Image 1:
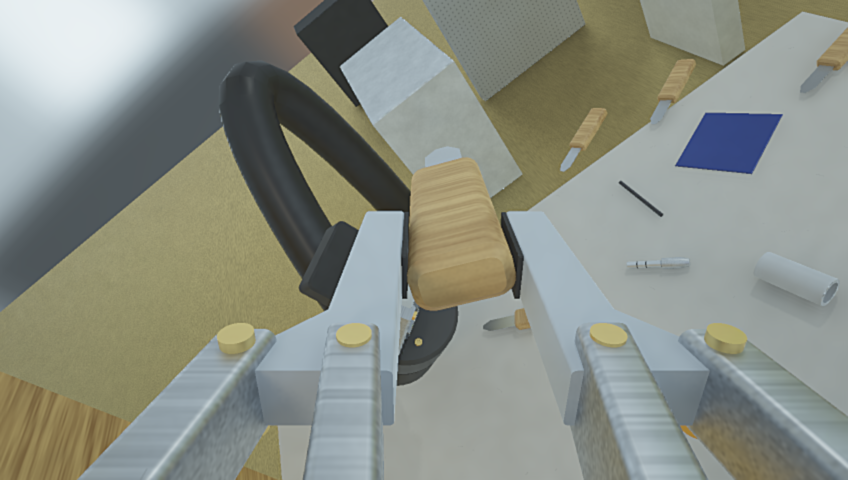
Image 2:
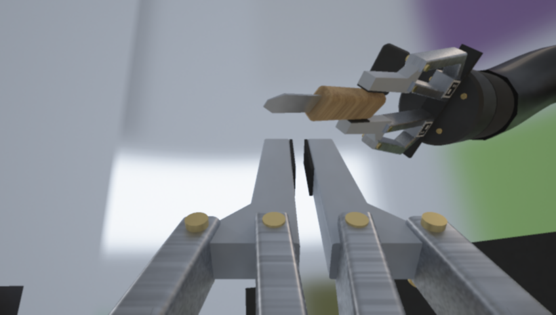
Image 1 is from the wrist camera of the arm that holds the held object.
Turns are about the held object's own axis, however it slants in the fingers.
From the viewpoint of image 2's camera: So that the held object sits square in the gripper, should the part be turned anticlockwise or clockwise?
anticlockwise

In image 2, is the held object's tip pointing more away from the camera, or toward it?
toward
